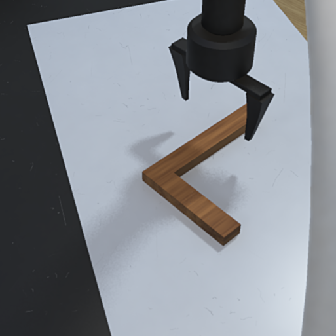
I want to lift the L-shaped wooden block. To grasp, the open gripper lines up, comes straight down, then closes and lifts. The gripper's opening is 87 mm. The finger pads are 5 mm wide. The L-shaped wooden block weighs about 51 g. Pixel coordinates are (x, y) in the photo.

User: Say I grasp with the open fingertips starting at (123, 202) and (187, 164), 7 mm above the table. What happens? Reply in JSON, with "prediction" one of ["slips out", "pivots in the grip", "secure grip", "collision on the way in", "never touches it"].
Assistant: {"prediction": "collision on the way in"}
